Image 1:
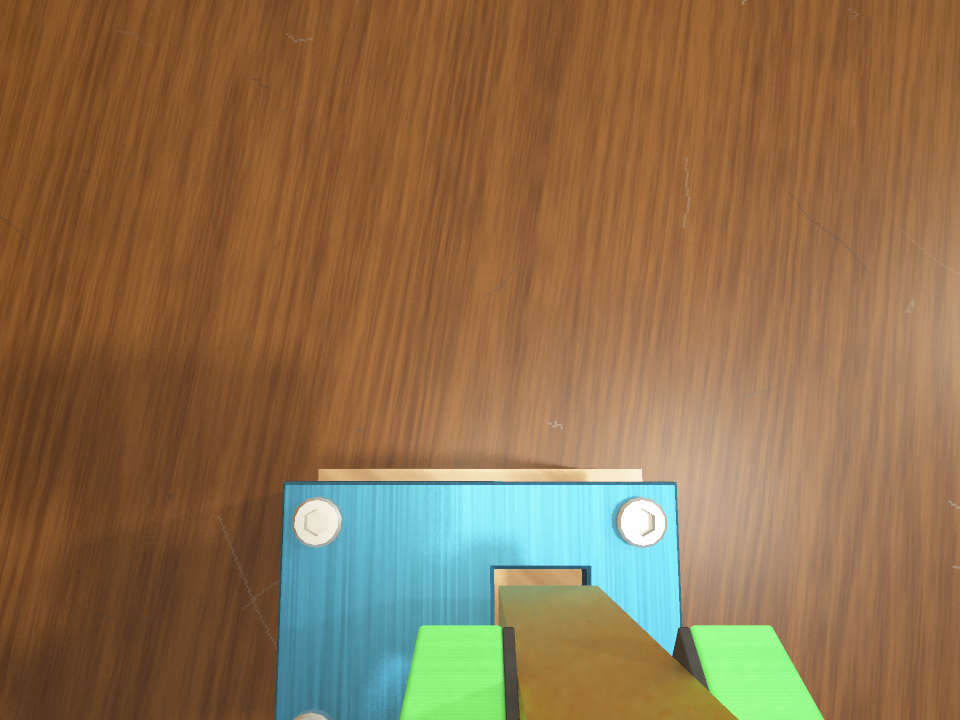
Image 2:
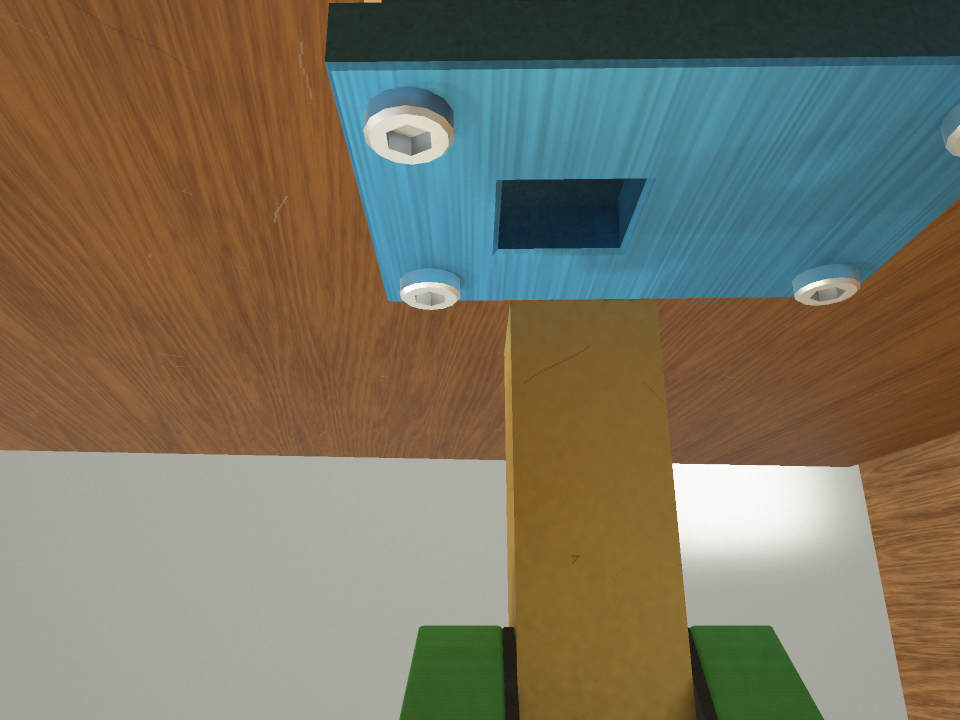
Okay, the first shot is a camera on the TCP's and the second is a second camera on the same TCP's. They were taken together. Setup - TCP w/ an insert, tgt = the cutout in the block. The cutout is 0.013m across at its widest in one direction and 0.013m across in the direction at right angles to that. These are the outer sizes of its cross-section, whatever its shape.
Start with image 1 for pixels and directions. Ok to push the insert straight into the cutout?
Yes. It's lined up and straight, so guide it straight in.
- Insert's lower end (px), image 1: (548, 637)
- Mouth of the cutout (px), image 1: (541, 617)
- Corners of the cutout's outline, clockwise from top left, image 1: (494, 569), (587, 569), (589, 667), (494, 666)
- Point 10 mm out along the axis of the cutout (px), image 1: (547, 634)
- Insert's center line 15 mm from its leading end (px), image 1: (564, 671)
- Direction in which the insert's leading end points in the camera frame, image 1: [0.00, 0.14, 0.99]
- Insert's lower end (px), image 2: (573, 329)
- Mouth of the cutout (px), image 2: (566, 221)
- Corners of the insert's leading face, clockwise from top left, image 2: (510, 301), (656, 301), (627, 353), (504, 353)
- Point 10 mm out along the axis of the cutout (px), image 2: (572, 315)
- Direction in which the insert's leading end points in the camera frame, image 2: [0.00, -0.94, 0.34]
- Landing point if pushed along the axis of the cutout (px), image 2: (566, 220)
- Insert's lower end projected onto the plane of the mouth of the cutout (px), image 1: (541, 618)

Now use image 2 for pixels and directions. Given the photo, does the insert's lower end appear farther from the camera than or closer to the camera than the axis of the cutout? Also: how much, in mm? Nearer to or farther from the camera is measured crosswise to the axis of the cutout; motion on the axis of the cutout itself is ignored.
0.0 mm
